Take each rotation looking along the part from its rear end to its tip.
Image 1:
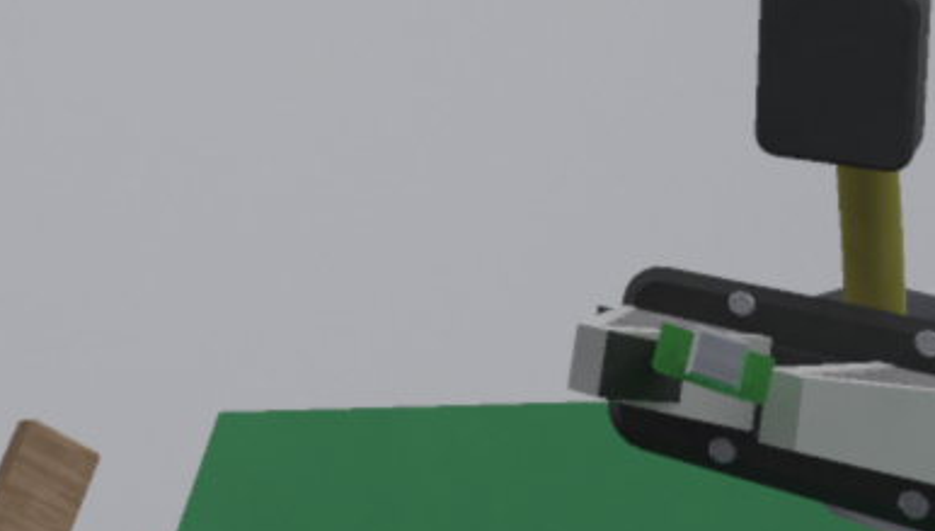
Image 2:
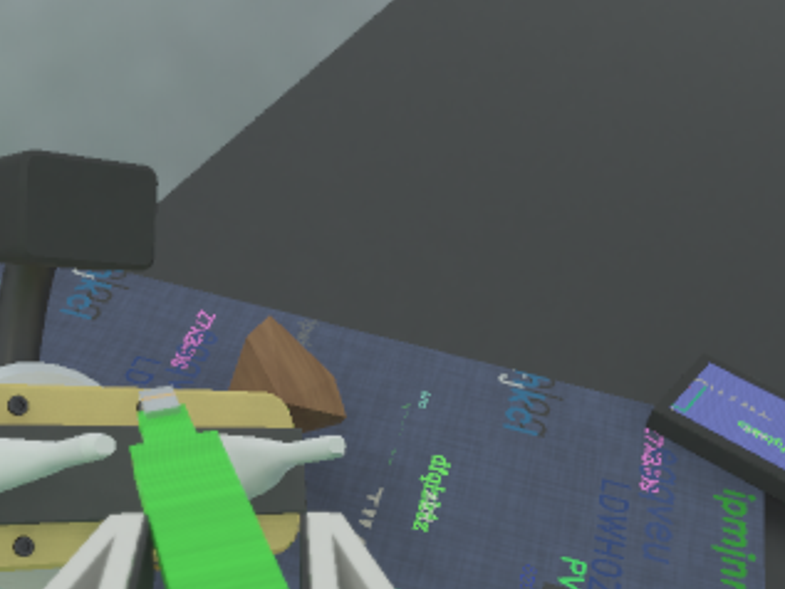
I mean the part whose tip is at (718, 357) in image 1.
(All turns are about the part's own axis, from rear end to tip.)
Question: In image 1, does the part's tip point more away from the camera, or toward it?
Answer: Toward
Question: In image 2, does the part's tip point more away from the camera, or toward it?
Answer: Away
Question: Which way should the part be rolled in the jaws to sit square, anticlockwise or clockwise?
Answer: Clockwise
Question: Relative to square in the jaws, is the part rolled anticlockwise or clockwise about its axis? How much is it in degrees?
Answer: Anticlockwise, 4.9°
